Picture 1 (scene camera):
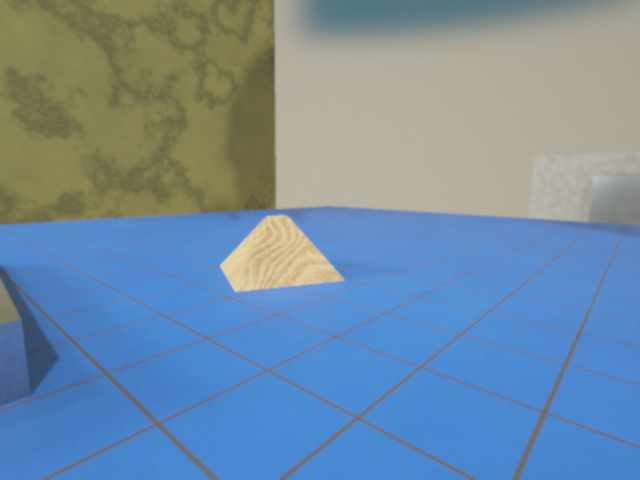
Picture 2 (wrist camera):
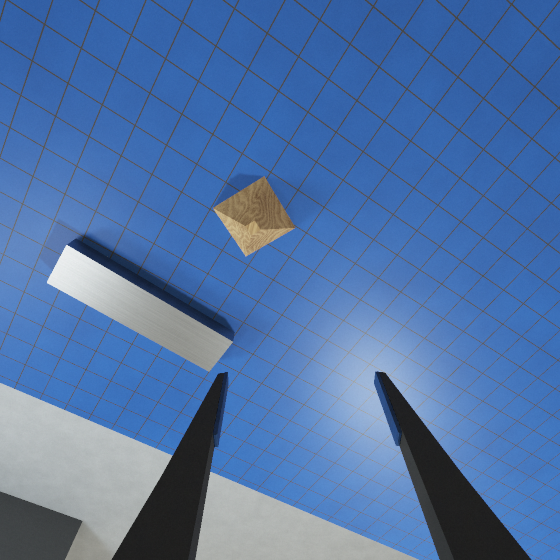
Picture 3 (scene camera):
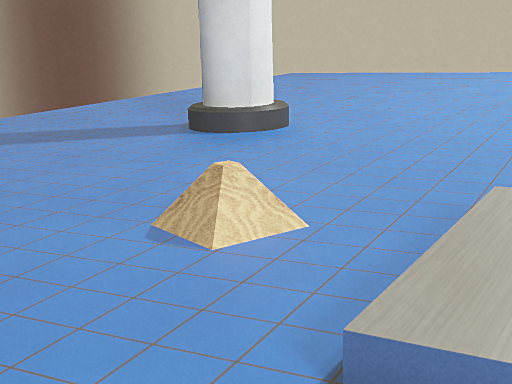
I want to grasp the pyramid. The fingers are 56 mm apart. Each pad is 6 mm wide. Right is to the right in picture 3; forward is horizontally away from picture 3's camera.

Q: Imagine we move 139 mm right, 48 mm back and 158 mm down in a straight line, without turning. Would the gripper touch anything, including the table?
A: No.
